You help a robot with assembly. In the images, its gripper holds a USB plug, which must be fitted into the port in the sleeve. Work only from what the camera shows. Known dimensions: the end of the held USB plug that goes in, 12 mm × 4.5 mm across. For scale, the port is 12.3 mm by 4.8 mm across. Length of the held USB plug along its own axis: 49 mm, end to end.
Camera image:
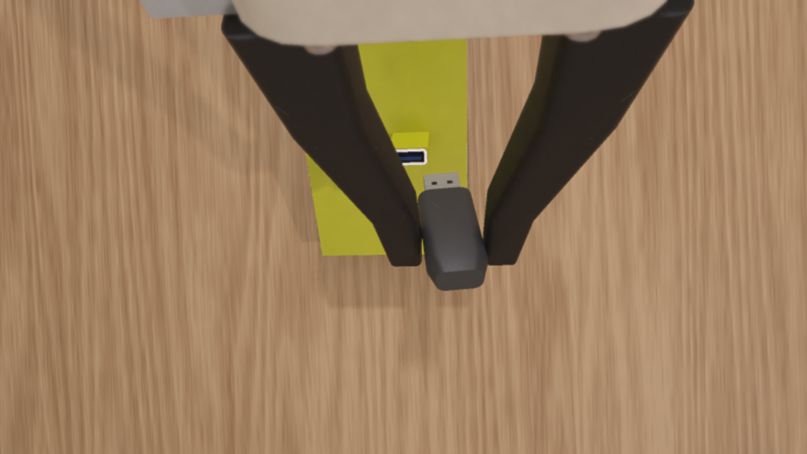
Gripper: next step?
Swing the USB plug's back end 8° left and 9° to the near side, pivoting on its tip. Move the USB plug 12.3 mm left and 3.7 mm to the far side. Then slide it straight in.

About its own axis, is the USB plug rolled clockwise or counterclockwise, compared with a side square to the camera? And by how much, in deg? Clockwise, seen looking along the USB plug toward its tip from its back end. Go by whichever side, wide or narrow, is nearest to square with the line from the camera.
8° clockwise
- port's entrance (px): (408, 157)
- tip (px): (440, 178)
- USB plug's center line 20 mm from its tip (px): (447, 214)
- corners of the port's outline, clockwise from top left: (392, 151), (424, 150), (424, 162), (393, 163)
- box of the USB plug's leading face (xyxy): [423, 171, 457, 185]
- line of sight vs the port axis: 23°
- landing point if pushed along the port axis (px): (440, 151)
